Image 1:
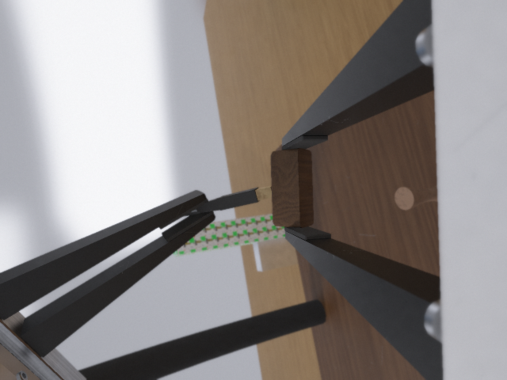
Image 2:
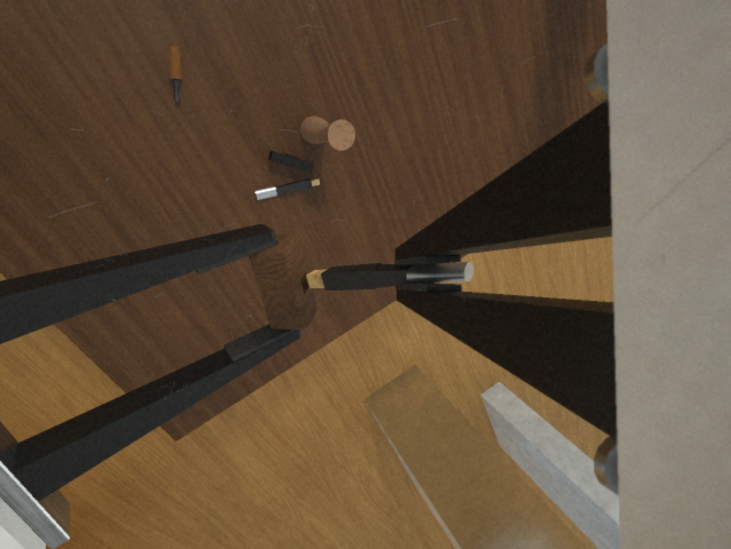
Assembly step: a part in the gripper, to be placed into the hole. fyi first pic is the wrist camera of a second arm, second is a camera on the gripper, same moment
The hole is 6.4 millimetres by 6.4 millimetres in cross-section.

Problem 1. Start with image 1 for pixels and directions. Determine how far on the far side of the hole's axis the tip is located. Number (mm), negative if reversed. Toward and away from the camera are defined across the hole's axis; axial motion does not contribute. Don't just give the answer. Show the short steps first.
Image 1: tip at (272, 191), hole at (277, 187)
Image 2: tip at (312, 279), hole at (305, 283)
Let g be the gap along the axis, d the offset away from image 1's camera, and s the offset downward in image 1
s ≈ 1.8 mm
In image 1 it looks 2.6 mm out along the axis: 0.86 g - 0.51 d = 2.6
In image 2 it looks 2.6 mm out along the axis: 0.93 g + 0.31 d - 0.19 s = 2.6
Solving: g = 3.1 mm, d = 0.2 mm
Answer: 0.2
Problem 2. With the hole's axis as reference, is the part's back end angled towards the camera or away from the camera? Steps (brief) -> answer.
Tip at (272, 191)
30 mm back along its center line: (222, 202)
If it were straight, that would be at (229, 192)
The difference has a component of 9.5 px towards the camera
At about 1.15 px/mm, that's 9.5 / 1.15 = 8.3 mm
Its back end leans asin(8.3 / 30) = 16° that way, so its tip points away from the camera
Answer: Towards
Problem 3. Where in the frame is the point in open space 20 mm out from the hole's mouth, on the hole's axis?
(246, 188)
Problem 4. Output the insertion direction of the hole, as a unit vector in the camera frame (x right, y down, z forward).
[0.81, -0.03, -0.58]
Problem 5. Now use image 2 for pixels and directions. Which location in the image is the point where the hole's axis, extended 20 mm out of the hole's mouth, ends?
(353, 282)
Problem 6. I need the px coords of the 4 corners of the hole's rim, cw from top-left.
(306, 272), (309, 286), (304, 294), (301, 281)
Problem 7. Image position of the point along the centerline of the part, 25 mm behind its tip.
(365, 276)
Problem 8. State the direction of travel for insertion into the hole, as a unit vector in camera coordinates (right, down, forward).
[-0.97, 0.02, 0.23]
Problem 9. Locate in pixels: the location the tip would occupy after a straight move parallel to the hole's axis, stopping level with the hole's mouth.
(304, 279)
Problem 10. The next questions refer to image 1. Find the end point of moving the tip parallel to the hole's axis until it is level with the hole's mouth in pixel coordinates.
(278, 190)
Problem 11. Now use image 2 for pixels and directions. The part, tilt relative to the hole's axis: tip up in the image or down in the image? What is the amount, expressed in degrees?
1 degree down
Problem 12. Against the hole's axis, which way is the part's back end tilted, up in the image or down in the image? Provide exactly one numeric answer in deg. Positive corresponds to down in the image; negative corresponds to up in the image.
-1
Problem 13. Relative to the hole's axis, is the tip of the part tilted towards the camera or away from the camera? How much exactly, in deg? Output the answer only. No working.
20 degrees away
